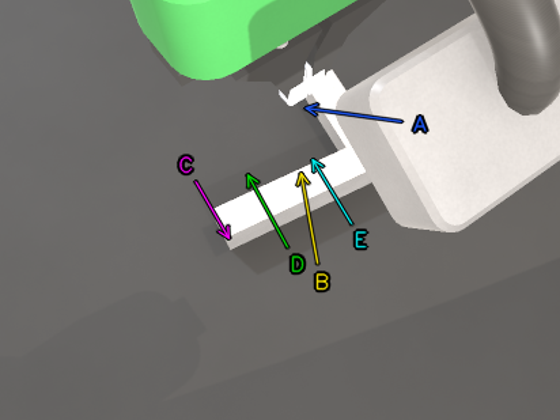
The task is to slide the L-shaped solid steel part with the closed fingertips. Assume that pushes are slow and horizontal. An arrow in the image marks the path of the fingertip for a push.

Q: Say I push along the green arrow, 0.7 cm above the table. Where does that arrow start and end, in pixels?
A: From [287, 247] to [248, 175]

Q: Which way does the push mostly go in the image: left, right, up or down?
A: up

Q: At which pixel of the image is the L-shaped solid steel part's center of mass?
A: [316, 164]

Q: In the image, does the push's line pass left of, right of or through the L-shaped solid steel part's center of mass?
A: Left of it

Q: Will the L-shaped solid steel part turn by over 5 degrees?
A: Yes
